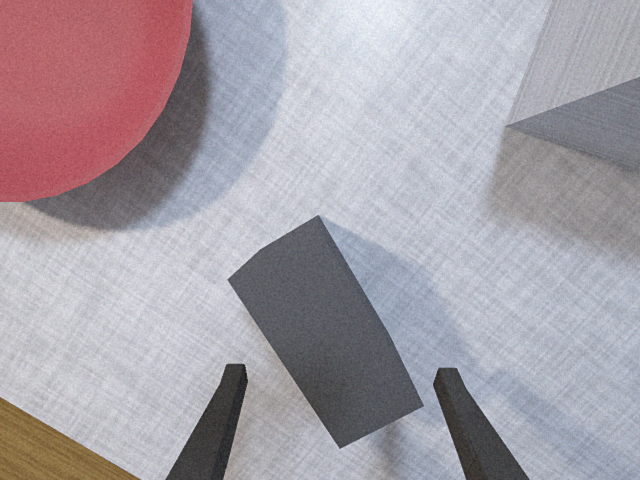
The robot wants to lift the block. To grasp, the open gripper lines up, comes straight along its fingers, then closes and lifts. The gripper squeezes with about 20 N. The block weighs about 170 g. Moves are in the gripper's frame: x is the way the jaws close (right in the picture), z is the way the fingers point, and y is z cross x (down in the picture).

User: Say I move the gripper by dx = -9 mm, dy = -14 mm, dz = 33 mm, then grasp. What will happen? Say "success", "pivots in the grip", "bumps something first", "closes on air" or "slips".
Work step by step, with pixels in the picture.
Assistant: Open fingertips: [241, 297] and [400, 300]
Their height above the table: 20 mm
Way in: clear.
The fingers overlap it by 43 mm from their tips.
Width at the pads: 56 mm
Once gripped, the pads press on it about 10° from head-on.
Weight: about 170 g
Center of mass: [327, 313]
The pads can hold that.
Answer: success

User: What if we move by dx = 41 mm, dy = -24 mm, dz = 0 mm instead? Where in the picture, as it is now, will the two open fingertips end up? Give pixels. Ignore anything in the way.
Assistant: [343, 335] and [551, 339]
